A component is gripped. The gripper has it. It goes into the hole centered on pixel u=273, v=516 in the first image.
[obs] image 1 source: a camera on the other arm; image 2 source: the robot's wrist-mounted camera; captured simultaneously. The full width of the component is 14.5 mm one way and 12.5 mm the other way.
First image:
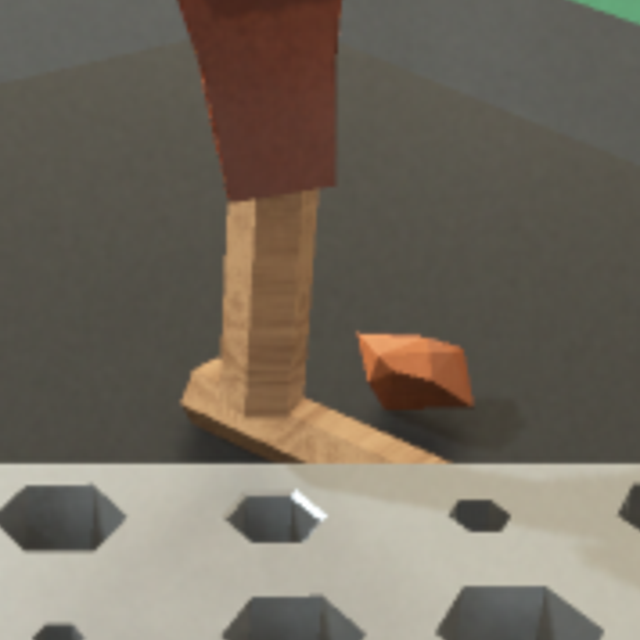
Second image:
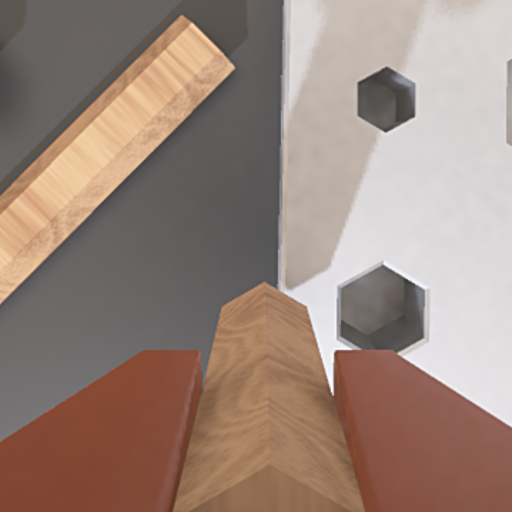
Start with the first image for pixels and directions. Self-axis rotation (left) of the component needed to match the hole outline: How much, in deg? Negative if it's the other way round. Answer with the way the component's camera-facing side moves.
+1.2
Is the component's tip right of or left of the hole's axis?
left
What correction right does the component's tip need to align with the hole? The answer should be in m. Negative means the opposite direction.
+0.0035
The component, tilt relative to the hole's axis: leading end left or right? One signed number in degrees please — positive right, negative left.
+0.8
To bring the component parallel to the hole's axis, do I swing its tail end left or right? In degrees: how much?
0.8° right
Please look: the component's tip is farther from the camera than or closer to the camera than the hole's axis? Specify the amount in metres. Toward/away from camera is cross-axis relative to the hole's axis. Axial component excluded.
0.0187 m farther
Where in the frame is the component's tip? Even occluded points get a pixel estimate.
(261, 399)
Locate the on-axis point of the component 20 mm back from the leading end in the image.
(267, 295)
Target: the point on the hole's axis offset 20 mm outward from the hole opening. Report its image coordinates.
(282, 411)
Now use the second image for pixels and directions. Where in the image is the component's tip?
(264, 331)
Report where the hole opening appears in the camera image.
(383, 313)
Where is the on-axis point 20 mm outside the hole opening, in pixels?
(403, 340)
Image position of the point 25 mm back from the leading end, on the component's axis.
(265, 377)
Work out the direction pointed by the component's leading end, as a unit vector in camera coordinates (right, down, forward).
[-0.01, 0.03, 1.00]
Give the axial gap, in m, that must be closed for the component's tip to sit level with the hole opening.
0.0110 m
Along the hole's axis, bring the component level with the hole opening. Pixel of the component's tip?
(264, 317)
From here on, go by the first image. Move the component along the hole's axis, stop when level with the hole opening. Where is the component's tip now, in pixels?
(257, 453)
